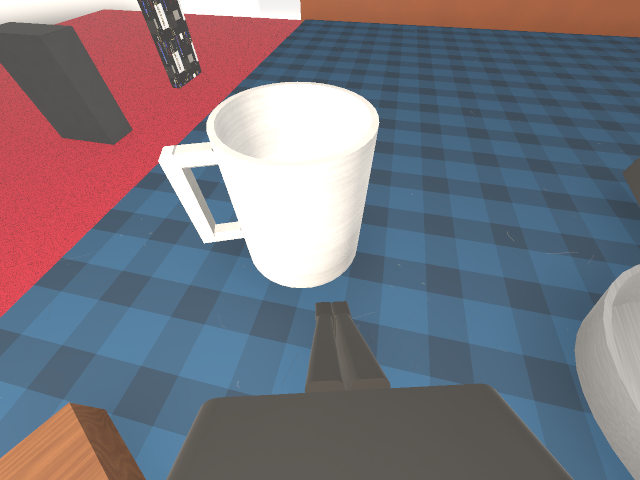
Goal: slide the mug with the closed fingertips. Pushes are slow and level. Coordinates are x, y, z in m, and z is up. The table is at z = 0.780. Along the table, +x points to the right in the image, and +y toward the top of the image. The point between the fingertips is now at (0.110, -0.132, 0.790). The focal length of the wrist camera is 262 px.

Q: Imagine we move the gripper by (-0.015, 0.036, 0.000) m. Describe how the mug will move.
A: It slides along with almost no turn.
